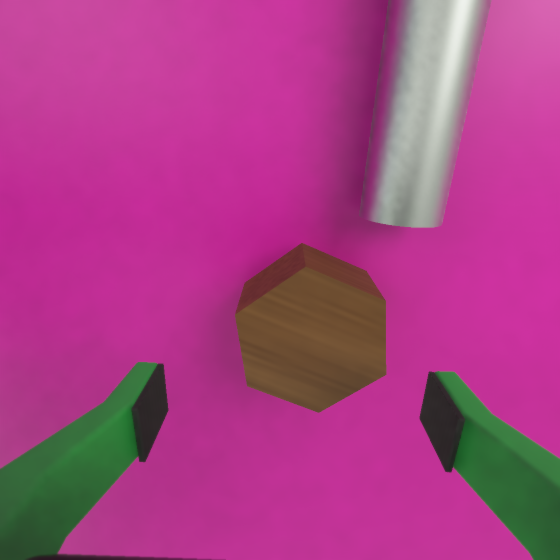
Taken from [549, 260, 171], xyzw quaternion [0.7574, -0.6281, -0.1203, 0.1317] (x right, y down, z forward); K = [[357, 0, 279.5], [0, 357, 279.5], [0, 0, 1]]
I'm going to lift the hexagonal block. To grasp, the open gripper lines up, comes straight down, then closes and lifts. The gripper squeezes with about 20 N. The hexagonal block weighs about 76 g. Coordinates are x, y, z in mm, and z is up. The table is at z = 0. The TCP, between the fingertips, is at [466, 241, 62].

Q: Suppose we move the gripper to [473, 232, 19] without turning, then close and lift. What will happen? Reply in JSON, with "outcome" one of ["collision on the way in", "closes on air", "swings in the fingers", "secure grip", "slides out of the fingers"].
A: {"outcome": "secure grip"}

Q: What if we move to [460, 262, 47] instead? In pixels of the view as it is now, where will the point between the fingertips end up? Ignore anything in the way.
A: [240, 371]

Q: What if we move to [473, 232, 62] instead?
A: [322, 381]

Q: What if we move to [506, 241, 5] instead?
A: [308, 247]

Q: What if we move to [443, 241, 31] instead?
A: [283, 389]

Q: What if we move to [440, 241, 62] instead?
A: [281, 444]
